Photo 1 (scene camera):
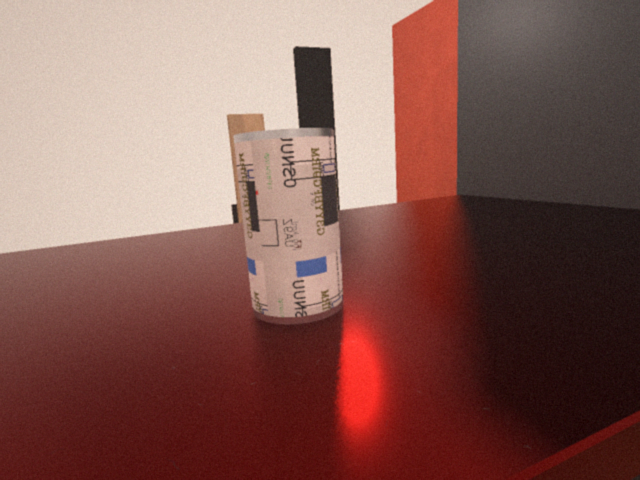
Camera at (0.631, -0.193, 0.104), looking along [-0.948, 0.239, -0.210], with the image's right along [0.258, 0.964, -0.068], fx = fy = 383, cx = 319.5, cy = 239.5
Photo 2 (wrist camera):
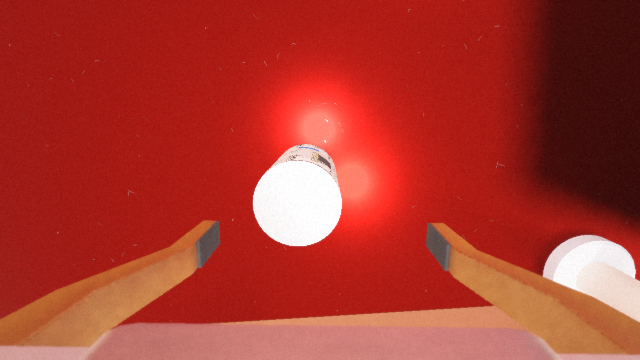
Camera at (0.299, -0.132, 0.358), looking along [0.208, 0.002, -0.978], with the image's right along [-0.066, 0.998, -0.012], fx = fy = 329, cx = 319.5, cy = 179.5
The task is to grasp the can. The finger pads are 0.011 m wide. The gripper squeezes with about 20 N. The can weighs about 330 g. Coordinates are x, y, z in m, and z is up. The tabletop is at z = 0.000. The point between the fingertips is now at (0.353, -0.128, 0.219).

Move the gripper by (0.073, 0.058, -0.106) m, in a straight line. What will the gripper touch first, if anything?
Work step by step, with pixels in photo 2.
Path of the gripper's tip: (322, 233) to (389, 275)
Height above the table: 0.219 m to 0.113 m
Nothing is in the way.
Answer: Nothing

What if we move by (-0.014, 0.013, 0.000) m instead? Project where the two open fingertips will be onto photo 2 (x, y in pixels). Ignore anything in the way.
(249, 203) and (460, 205)

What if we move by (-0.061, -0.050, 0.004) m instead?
(91, 81) and (323, 83)

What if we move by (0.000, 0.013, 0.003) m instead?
(246, 236) and (458, 239)

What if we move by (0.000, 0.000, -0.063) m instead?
(250, 196) and (396, 197)

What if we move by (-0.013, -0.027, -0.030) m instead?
(186, 185) and (361, 186)

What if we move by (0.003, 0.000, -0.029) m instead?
(236, 216) and (409, 218)
